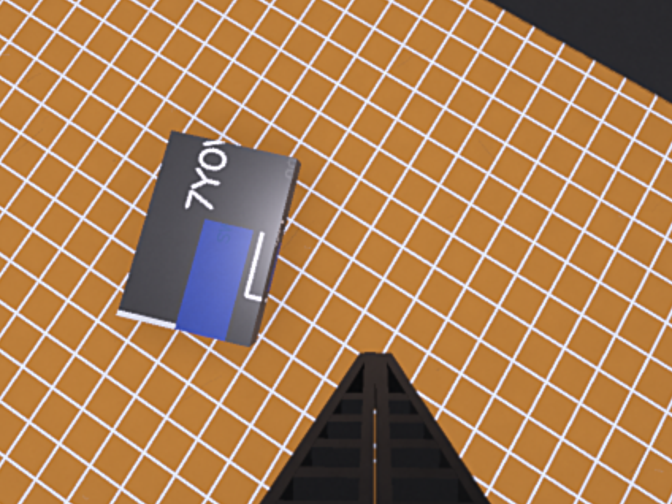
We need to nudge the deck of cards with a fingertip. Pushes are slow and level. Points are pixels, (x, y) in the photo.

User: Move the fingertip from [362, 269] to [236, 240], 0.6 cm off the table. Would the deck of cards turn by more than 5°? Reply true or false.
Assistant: false
